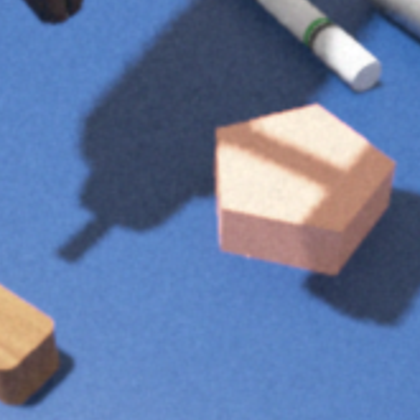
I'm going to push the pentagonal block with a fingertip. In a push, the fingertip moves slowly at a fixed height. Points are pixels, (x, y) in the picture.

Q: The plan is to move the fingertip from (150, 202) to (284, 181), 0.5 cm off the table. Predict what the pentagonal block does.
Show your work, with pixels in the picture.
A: In the picture, it goes mostly right.
The center of mass is at (296, 187). Projected to the push's height, it's at (294, 200).
The push's line passes above the center of mass.
Pushing right, above the center of mass, turns it clockwise.
Answer: It slides, and turns clockwise by about 35° (seen from above).
